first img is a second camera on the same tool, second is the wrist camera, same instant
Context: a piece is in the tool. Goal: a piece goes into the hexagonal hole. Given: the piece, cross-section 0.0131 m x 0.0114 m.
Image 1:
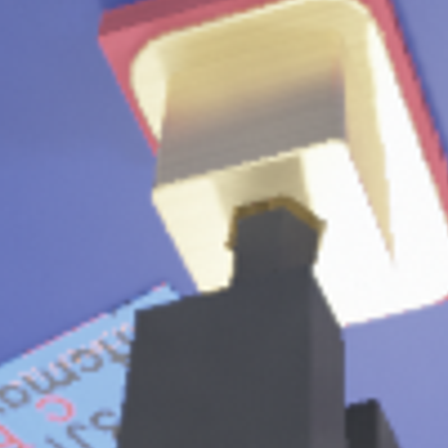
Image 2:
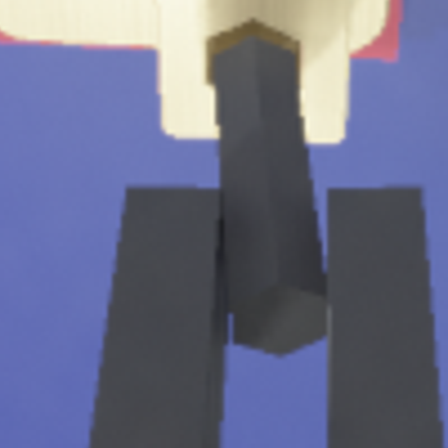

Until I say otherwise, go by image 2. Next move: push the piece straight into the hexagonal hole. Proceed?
No. Tilt the piece's back end 8° to the left, pivoting on its tip. Then push it straight in.
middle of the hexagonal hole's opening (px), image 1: x=276, y=235
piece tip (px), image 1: x=274, y=244
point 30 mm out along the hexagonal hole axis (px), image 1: x=273, y=391
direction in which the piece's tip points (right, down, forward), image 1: [0.02, -0.47, 0.88]
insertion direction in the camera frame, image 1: [-0.02, -0.58, 0.82]
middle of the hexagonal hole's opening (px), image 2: x=253, y=64
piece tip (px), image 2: x=253, y=72
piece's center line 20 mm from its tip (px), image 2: x=263, y=170
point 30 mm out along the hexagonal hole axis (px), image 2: x=236, y=214
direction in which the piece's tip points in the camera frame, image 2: [-0.11, -0.56, 0.82]
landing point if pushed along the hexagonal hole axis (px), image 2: x=254, y=63
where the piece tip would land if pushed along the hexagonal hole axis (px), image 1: x=275, y=234
